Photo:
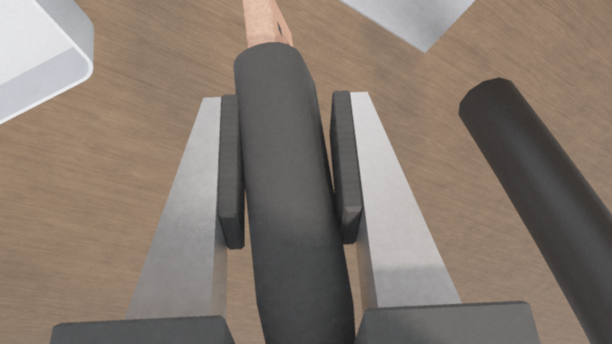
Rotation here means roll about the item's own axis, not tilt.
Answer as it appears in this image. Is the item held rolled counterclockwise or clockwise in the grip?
Counterclockwise
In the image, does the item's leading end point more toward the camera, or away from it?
Away
